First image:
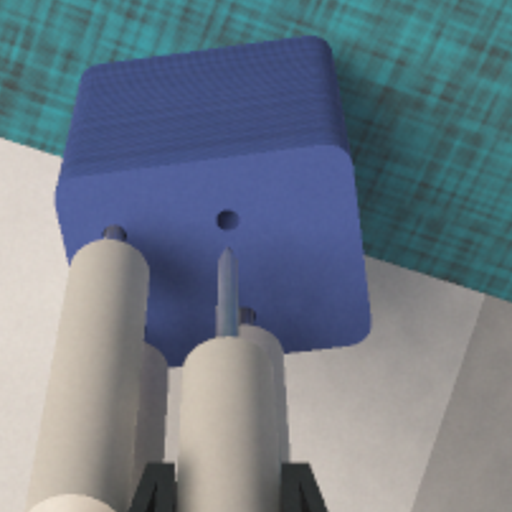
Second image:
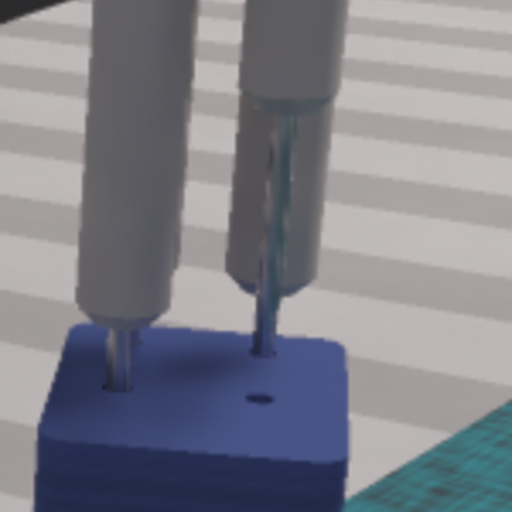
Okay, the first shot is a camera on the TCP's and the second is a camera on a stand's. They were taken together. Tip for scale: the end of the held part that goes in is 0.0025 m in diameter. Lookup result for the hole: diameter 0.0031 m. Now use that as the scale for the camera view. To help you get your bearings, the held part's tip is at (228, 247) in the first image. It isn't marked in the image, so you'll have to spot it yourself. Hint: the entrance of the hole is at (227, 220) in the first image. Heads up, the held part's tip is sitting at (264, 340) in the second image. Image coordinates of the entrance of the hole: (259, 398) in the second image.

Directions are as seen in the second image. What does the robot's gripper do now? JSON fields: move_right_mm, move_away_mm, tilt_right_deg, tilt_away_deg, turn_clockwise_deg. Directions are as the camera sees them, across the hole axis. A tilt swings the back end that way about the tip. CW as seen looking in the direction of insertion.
{"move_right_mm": 0.1, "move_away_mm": 0.0, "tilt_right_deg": 0, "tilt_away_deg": 0, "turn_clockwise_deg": 0}

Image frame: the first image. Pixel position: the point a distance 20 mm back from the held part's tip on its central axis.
(228, 341)

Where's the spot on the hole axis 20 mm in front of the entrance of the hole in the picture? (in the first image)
(228, 308)

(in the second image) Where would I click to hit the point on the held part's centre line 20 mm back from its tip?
(282, 149)

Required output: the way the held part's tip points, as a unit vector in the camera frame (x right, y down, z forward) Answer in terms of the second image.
[-0.01, 0.92, 0.39]

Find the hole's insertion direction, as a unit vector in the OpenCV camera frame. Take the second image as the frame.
[-0.01, 0.92, 0.40]

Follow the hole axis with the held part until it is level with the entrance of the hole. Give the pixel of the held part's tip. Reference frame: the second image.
(259, 398)

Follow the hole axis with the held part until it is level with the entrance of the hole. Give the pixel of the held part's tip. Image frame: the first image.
(227, 220)

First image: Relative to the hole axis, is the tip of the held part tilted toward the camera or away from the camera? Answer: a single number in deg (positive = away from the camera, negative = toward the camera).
-0.1

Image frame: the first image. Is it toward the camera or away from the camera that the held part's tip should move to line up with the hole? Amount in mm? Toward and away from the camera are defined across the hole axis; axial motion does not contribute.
0.1 mm toward
